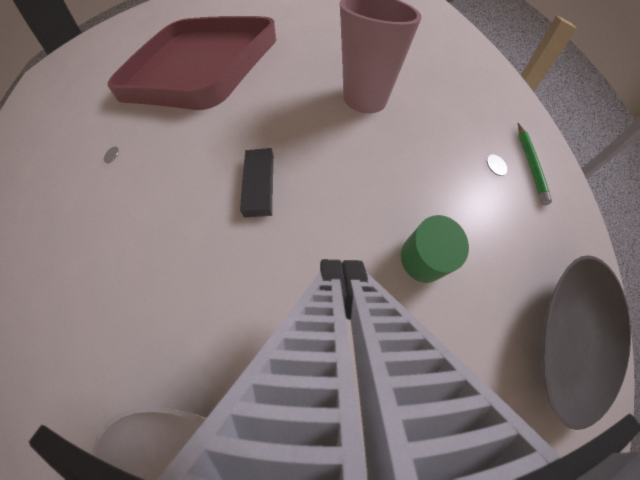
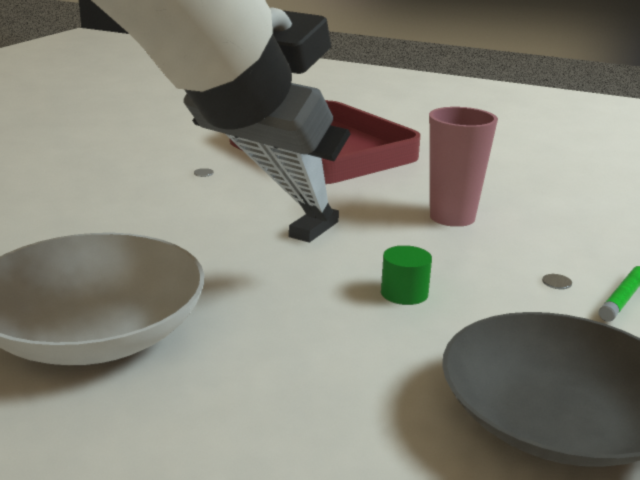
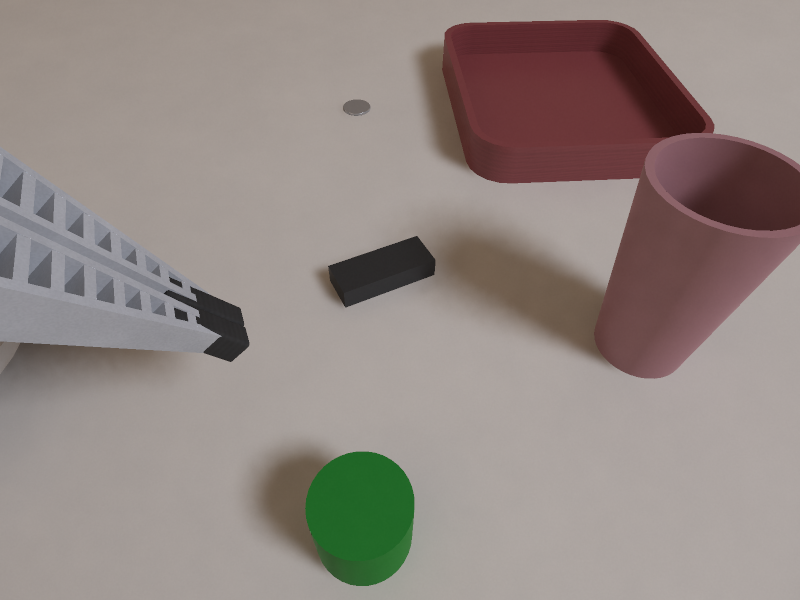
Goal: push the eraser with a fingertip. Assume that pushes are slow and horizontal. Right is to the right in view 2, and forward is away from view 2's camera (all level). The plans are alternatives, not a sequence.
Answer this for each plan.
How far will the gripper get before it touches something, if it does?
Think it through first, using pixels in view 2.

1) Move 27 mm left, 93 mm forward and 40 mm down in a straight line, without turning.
Path of the gripper's tip: (319, 213) to (289, 211)
Height above the table: 60 mm to 20 mm
Nothing is in the way.
Answer: All the way

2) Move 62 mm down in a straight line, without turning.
Path of the gripper's tip: (319, 213) to (317, 282)
Height above the table: 60 mm to -2 mm
After 57 mm, a finger hits the table at (306, 279).
Answer: About 57 mm

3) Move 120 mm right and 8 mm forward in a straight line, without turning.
Path of the gripper's tip: (319, 213) to (470, 213)
Height above the table: 60 mm to 60 mm
Nothing is in the way.
Answer: All the way

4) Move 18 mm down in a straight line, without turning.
Path of the gripper's tip: (319, 213) to (319, 234)
Height above the table: 60 mm to 42 mm
Nothing is in the way.
Answer: All the way
